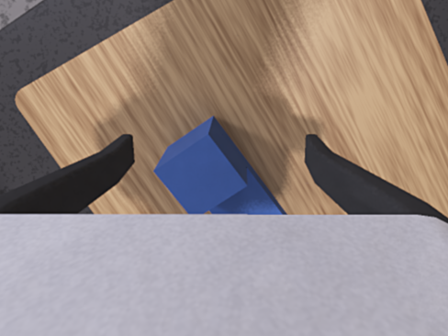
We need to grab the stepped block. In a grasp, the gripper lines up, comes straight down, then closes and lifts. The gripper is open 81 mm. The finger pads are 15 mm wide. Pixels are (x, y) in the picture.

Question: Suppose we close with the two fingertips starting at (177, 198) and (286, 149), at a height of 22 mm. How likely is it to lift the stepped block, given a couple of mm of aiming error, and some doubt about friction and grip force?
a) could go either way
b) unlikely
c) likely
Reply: c
